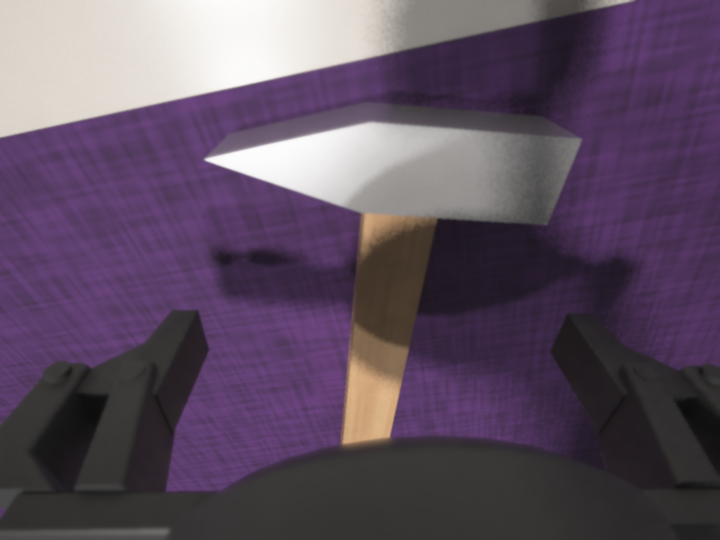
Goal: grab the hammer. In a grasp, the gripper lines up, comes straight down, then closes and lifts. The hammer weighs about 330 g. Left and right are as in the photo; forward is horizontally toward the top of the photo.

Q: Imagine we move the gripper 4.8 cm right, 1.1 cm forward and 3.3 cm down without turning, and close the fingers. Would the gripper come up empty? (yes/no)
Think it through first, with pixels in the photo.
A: Open fingertips: (377, 232) and (665, 237)
Their height above the table: 0.6 cm
Way in: a finger hits the hammer at (377, 270).
Answer: yes
